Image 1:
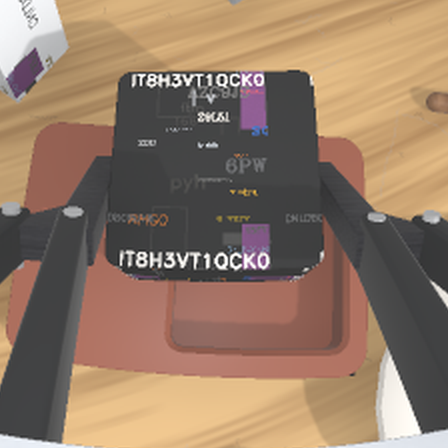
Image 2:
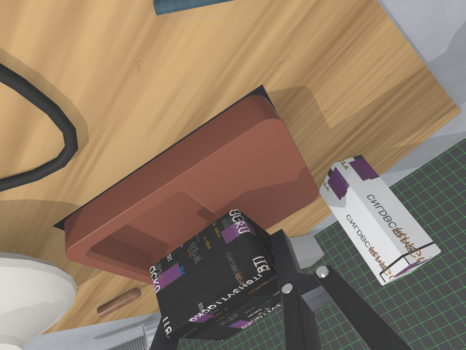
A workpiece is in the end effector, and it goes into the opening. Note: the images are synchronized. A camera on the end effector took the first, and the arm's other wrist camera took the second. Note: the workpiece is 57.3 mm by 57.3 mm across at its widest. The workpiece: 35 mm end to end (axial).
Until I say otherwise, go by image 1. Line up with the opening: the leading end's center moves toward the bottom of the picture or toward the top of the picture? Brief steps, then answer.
Leading end at [216, 196], opening at [261, 265]
Gap along the axis ≈ 10.3 mm
Pushed straight in, it lands at [215, 203]
Its miss has a component of 63.8 px toward the top of the picture
Scale that way ≈ 2.82 px/mm
Offset = 63.8 / 2.82 = 22.6 mm
Final answer: down
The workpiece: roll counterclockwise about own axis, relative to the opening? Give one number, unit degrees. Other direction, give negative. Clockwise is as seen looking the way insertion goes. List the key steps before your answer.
Across its leading end, its midline runs from [130, 194] to [302, 195]
Matched to the opening, that would run from [130, 191] to [302, 198]
So it's rolled about 2° counterclockwise
Final answer: 2
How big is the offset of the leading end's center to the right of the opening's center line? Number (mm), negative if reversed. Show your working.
Leading end at [216, 196], opening at [261, 265]
Gap along the axis ≈ 10.3 mm
Pushed straight in, it lands at [215, 203]
Its miss has a component of 44.5 px left
Scale that way ≈ 2.91 px/mm
Offset = 44.5 / 2.91 = 15.3 mm
Final answer: -15.3
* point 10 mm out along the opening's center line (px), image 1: [265, 262]
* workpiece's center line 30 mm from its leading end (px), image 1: [215, 169]
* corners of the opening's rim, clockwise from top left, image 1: [181, 181], [343, 187], [343, 349], [169, 345]
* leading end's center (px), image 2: [217, 252]
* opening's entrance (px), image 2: [168, 241]
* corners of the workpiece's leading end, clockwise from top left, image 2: [146, 269], [234, 206], [276, 239], [205, 287]
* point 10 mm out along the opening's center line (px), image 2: [172, 257]
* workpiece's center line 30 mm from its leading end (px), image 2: [238, 302]
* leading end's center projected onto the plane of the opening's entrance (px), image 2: [212, 237]
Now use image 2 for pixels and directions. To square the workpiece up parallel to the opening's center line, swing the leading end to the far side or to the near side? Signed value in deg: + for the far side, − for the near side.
-1
